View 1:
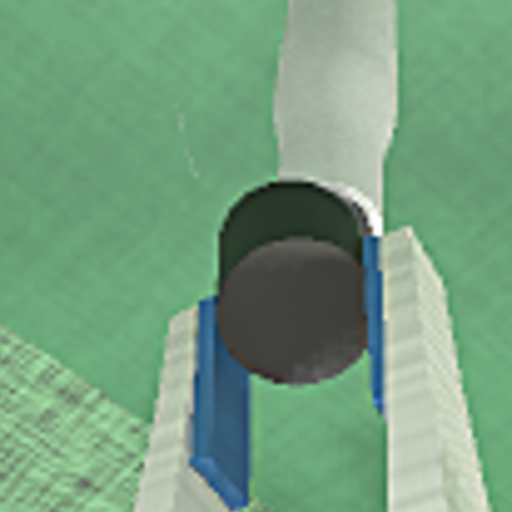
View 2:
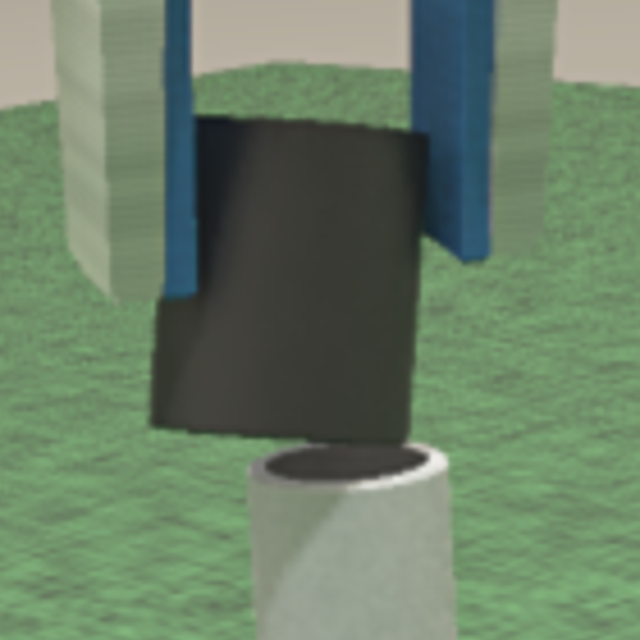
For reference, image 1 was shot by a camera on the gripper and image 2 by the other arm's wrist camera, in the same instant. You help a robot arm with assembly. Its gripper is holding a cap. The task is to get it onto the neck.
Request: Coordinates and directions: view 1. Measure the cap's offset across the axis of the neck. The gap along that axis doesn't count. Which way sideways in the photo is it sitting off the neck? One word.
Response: left

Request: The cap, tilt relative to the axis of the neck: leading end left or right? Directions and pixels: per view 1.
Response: left

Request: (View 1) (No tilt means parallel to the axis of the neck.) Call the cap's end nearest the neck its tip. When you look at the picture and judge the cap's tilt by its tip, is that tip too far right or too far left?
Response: The tip is too far left.

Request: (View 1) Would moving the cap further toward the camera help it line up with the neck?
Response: Yes

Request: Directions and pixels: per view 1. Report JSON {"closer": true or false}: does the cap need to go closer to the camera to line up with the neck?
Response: {"closer": true}

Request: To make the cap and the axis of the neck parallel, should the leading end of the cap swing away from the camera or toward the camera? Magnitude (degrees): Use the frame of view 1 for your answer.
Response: toward, 13°

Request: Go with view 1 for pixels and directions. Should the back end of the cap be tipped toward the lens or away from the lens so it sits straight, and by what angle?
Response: Away from the lens, 13°
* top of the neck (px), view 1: (326, 230)
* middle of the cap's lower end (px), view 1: (290, 246)
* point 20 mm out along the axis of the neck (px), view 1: (319, 333)
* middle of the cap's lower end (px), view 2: (277, 436)
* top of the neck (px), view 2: (346, 462)
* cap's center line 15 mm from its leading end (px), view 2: (294, 196)
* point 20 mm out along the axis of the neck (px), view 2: (329, 146)
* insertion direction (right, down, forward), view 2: [0.06, 0.98, 0.20]
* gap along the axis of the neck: 2 mm
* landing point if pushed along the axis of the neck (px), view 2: (279, 467)
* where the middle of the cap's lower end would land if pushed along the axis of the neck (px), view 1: (291, 236)
